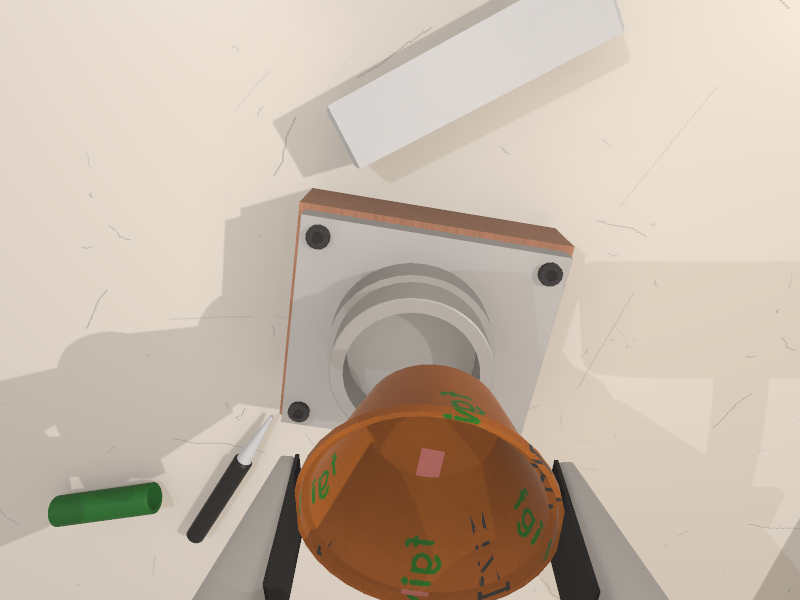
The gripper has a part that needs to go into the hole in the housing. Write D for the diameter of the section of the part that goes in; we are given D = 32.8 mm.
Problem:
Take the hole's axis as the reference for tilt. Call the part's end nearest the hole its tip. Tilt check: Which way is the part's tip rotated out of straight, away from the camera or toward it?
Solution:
The tip is rotated 4° toward the camera.
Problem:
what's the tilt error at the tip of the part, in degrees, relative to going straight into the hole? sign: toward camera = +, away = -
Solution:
+4°
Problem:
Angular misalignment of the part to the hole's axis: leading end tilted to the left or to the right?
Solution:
right
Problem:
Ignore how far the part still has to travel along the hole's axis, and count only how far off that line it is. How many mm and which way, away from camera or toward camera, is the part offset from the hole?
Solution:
1.7 mm away from the camera.
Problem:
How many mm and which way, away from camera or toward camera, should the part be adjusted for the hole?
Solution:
1.7 mm toward the camera.
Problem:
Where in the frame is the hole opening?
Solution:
(411, 376)
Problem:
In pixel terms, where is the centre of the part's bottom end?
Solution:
(431, 424)
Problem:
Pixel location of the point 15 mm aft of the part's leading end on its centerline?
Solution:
(428, 470)
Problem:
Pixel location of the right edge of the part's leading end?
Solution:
(502, 425)
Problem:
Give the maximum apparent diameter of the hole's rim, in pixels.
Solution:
137
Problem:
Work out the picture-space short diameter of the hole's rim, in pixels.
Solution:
120
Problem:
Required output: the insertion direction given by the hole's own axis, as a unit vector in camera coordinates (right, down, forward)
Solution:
[0.01, -0.37, 0.93]
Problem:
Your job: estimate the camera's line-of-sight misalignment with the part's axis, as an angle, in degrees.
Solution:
39
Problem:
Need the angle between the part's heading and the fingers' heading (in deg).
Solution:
5
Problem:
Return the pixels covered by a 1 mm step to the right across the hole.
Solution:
3.8
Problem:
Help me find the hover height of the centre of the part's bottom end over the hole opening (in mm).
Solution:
19.8
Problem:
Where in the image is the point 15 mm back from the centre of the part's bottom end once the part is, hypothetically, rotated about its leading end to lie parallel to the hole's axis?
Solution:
(434, 466)
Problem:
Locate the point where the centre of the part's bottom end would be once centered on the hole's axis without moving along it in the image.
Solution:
(411, 418)
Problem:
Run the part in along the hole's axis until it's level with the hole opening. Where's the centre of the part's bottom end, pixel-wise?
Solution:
(428, 380)
